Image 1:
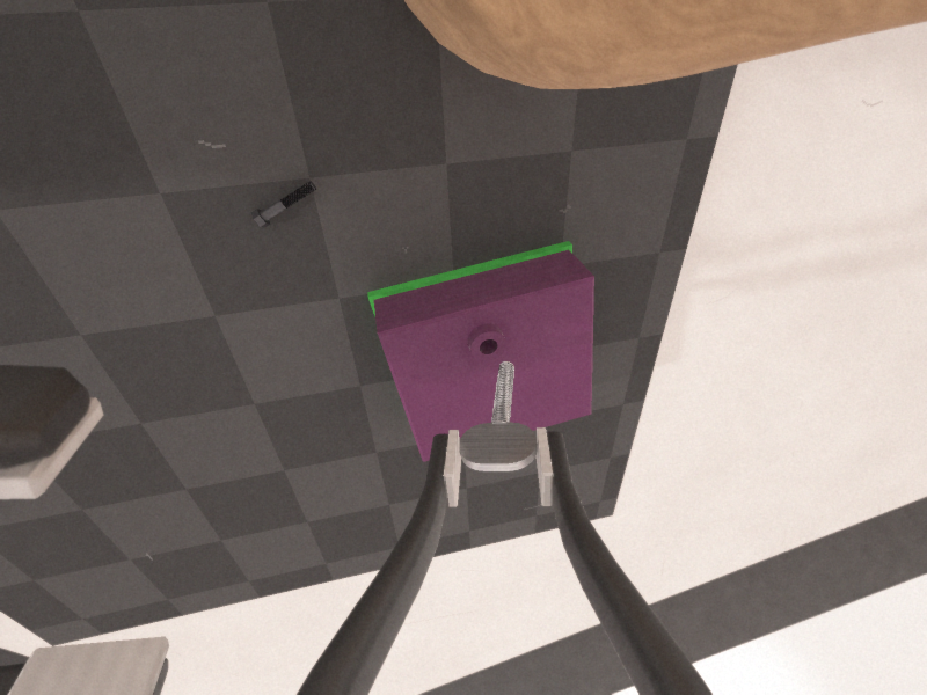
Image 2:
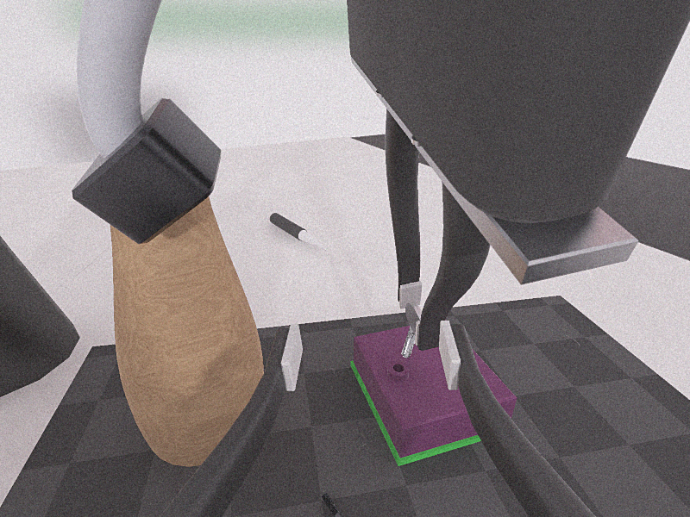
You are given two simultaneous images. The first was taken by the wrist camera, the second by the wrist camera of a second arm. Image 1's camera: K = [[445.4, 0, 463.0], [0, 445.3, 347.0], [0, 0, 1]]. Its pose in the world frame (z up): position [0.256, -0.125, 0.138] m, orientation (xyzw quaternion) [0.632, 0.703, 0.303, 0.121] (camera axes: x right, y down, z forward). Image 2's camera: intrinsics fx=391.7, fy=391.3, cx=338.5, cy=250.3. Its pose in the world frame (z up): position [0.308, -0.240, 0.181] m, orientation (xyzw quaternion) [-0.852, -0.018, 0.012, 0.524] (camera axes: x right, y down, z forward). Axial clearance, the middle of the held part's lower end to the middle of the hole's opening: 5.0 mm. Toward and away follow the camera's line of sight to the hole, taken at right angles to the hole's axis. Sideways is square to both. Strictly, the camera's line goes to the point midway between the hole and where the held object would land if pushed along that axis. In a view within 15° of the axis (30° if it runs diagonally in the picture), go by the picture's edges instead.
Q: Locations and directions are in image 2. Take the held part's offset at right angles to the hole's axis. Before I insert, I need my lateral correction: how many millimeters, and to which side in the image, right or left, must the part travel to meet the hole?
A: 3 mm, left
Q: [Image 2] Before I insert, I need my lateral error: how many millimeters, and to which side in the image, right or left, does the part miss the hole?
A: 3 mm, right
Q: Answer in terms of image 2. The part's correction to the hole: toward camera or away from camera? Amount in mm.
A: Toward camera, 6 mm.
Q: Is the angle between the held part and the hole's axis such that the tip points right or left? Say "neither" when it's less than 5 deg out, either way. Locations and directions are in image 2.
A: Left
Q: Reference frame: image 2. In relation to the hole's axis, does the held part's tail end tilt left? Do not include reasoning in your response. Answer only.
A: No
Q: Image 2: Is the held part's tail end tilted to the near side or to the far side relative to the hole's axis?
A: Near side
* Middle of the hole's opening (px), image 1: (488, 346)
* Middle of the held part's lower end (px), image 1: (506, 367)
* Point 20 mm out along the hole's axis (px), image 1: (506, 388)
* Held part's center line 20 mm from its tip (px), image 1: (501, 411)
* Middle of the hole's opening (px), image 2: (398, 368)
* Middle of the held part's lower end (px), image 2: (405, 354)
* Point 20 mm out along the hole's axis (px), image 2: (401, 338)
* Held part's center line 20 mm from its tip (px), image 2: (412, 335)
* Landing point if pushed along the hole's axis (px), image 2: (405, 360)
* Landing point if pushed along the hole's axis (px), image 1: (502, 357)
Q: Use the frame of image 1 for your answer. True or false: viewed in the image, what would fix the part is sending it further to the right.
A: False
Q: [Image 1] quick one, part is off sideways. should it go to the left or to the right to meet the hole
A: to the left
